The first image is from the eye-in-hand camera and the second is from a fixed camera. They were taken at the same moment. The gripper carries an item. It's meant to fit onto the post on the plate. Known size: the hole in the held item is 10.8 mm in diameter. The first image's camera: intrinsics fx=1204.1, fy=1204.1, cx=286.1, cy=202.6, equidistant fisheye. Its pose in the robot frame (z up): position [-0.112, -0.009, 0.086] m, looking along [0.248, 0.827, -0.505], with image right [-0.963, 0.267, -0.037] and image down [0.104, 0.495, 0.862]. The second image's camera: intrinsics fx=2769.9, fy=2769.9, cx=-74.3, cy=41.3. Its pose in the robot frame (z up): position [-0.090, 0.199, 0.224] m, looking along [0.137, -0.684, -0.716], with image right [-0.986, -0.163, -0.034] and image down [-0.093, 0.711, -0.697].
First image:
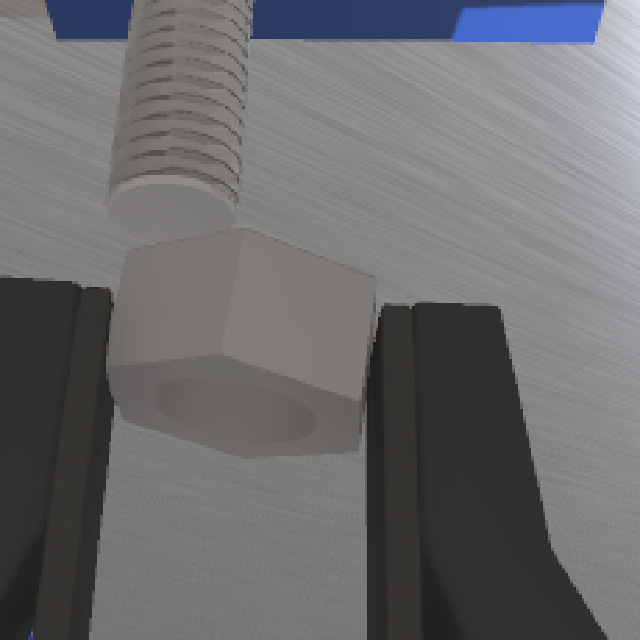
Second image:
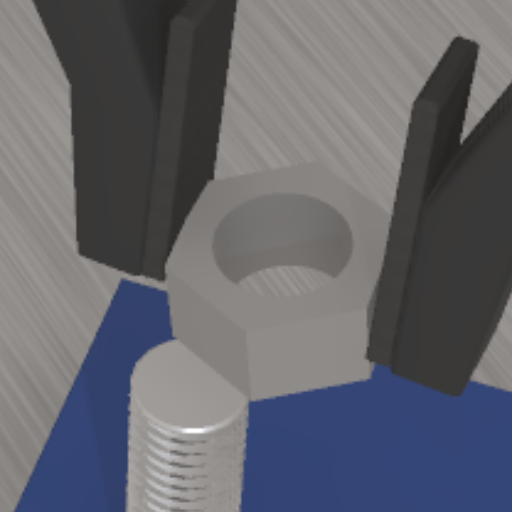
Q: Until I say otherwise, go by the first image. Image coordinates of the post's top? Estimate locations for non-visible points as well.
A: (171, 215)
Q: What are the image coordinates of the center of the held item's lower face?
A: (255, 293)
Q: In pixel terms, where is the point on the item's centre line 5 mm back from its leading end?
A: (243, 362)
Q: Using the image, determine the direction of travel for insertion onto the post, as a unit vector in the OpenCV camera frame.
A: [0.04, -0.86, 0.50]
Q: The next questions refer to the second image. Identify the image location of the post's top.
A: (190, 383)
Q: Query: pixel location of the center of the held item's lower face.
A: (287, 316)
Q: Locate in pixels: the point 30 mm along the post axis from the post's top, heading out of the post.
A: (204, 134)
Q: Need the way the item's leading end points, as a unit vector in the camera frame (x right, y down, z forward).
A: [0.14, 0.73, 0.67]
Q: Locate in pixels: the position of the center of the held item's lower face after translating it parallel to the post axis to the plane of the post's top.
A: (281, 376)
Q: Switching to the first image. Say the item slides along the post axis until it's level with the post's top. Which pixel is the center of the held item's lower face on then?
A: (261, 193)
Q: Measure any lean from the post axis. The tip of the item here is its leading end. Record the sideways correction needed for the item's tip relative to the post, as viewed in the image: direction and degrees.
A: Left, 7°
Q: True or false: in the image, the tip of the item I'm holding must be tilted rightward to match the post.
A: False
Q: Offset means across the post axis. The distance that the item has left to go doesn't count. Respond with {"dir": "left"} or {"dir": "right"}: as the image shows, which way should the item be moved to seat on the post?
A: {"dir": "left"}
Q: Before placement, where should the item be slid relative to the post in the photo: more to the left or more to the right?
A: It should be slid more to the left.
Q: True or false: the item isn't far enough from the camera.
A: True
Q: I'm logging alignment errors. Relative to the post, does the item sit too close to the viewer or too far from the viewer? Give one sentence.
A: It sits too close to the viewer.
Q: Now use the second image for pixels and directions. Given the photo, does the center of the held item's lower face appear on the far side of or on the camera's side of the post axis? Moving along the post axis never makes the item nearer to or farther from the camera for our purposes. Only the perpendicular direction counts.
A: far side
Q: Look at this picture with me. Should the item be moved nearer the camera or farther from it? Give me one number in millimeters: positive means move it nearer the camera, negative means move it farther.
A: +1.5 mm
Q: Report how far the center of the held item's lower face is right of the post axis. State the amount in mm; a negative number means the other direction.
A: 7.3
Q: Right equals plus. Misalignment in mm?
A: 7.3 mm
